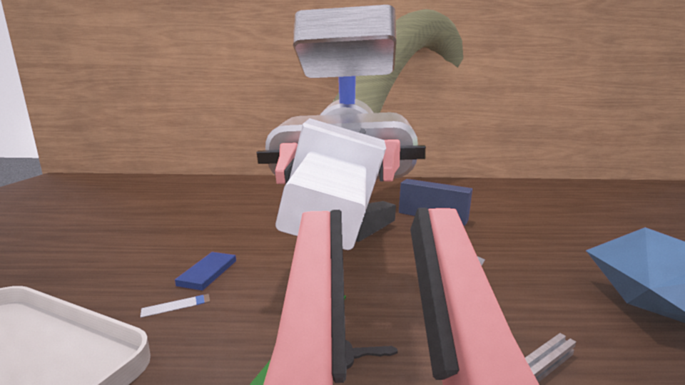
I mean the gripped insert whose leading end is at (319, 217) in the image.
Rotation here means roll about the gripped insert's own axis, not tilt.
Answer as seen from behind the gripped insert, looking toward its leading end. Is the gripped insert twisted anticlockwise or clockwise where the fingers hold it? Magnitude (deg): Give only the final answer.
18° anticlockwise
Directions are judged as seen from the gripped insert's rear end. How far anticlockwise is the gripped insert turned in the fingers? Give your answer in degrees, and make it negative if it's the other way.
+18
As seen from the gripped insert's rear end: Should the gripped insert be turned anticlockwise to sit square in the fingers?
No
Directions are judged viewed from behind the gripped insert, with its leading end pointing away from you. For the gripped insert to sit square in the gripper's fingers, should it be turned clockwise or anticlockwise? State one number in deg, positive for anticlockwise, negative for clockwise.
-18
